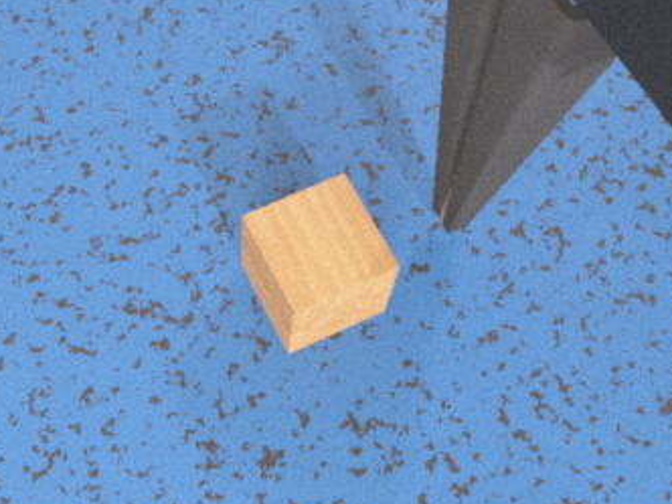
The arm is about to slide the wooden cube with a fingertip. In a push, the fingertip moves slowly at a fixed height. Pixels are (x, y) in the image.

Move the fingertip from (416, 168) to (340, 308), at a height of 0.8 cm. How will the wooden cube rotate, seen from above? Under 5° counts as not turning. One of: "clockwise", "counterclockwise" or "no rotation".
clockwise
